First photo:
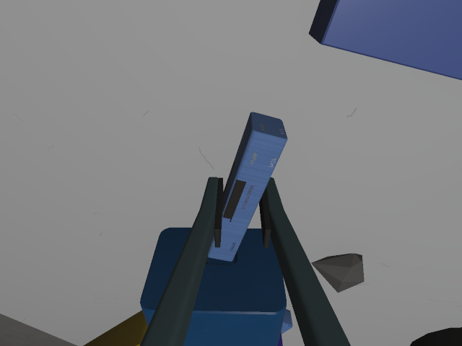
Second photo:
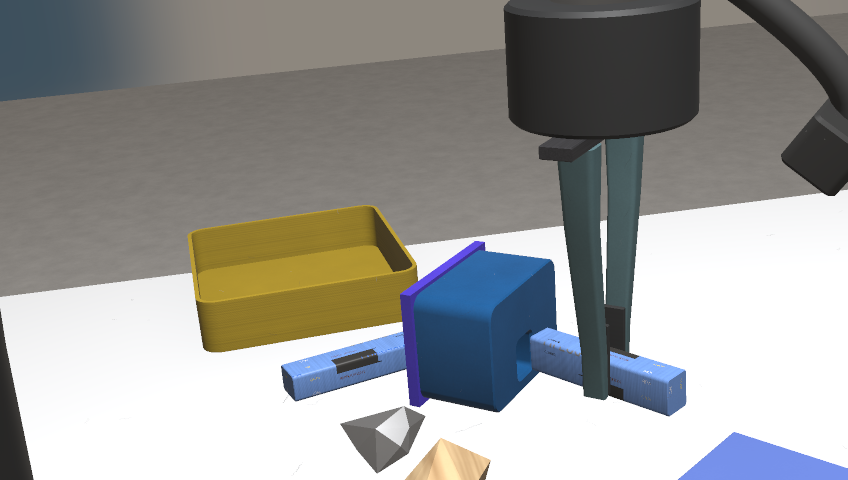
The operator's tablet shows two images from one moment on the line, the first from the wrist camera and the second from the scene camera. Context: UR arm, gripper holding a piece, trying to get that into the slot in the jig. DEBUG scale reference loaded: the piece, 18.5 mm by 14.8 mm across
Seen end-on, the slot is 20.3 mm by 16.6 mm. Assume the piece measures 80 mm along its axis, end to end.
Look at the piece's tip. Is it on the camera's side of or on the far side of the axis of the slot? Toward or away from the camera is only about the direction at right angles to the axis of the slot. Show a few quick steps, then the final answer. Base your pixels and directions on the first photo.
The first photo: tip at (220, 246), slot at (221, 248)
The second photo: tip at (539, 348), slot at (525, 355)
Let g be the gap along the axis, d the offset away from the first photo's camera, and s the offset to the right in the first photo
s ≈ -0.4 mm
In the first photo it looks 1.2 mm out along the axis: 0.63 g + 0.77 d = 1.2
In the second photo it looks 6.7 mm out along the axis: 0.92 g + 0.22 d - 0.34 s = 6.7
Solving: g = 8.4 mm, d = -5.3 mm
Answer: camera's side
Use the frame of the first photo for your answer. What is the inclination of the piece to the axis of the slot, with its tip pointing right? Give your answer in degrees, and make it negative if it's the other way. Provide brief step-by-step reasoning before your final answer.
Tip at (220, 246)
50 mm back along its center line: (246, 180)
If it were straight, that would be at (218, 175)
The difference has a component of 28.2 px right
At about 2.13 px/mm, that's 28.2 / 2.13 = 13.2 mm
Its tail end leans asin(13.2 / 50) = 15° that way, so its tip points left
Answer: -15
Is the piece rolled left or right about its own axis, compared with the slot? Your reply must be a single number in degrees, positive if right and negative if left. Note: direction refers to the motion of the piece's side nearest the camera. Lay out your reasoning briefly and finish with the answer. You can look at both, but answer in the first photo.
Across its tip, its midline runs from (207, 244) to (233, 248)
Matched to the slot, that would run from (208, 244) to (233, 248)
So it's rolled about 0°
Answer: 0
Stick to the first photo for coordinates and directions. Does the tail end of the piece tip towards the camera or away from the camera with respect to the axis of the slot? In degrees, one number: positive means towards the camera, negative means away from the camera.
2
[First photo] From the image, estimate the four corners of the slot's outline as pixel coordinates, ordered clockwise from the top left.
(208, 235), (235, 236), (234, 263), (206, 262)
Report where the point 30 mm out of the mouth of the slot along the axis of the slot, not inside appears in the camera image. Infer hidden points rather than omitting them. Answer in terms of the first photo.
(220, 212)
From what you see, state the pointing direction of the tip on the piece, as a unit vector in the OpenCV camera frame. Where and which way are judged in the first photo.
[-0.27, 0.77, 0.57]
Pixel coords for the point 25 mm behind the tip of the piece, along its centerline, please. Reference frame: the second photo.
(579, 361)
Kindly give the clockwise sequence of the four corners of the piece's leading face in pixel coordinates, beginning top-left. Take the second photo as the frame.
(529, 336), (548, 326), (550, 359), (531, 370)
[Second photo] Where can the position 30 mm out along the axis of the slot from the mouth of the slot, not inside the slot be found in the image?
(580, 365)
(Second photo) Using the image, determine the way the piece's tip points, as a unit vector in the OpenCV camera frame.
[-0.70, -0.18, 0.70]
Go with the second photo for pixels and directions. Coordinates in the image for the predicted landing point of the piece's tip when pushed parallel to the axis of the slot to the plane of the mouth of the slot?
(524, 345)
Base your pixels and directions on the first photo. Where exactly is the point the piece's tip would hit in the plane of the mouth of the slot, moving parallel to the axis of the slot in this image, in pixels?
(220, 255)
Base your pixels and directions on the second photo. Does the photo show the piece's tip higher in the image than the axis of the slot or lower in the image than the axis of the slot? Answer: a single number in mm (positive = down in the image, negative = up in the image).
-4.7
